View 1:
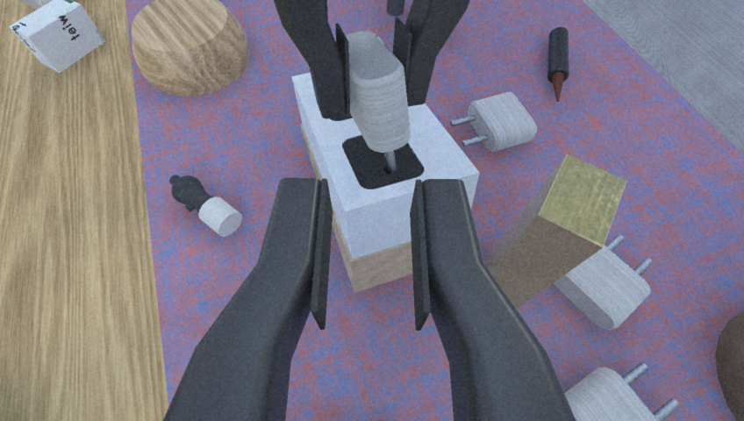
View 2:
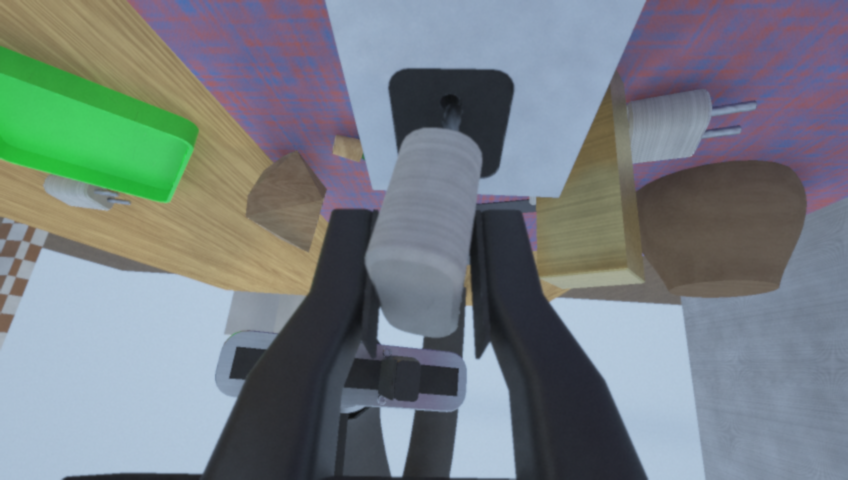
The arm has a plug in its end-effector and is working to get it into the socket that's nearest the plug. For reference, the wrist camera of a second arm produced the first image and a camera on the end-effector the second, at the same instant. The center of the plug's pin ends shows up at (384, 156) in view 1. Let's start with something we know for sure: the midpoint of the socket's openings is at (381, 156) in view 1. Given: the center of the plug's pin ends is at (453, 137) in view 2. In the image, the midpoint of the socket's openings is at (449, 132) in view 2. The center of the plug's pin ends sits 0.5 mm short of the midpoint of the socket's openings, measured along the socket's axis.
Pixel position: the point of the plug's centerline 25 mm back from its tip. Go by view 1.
(376, 112)

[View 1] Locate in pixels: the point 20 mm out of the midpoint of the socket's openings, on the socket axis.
(380, 121)

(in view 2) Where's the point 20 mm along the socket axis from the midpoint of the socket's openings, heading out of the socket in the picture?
(445, 188)

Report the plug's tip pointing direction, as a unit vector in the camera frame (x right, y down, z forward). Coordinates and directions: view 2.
[0.20, -0.83, 0.51]

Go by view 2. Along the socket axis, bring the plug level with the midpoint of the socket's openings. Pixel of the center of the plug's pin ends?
(453, 136)

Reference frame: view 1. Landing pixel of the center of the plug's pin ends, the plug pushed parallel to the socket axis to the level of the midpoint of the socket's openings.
(384, 157)

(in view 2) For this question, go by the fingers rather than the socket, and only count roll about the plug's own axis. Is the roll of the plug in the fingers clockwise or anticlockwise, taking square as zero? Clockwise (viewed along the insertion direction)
Anticlockwise

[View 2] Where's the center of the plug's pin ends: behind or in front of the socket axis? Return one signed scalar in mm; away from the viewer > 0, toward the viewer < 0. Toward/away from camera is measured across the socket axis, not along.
1.5

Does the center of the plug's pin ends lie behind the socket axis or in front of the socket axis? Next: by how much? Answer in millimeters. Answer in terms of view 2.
1.5 mm behind

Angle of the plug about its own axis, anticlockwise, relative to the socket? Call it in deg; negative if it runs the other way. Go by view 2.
0

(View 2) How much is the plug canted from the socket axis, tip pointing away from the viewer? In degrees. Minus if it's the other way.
1

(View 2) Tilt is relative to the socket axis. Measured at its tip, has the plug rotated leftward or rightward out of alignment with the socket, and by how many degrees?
Rightward, 6°

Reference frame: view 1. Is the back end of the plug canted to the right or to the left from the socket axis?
Left

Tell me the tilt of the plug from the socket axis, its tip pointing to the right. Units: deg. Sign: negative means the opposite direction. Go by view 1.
6
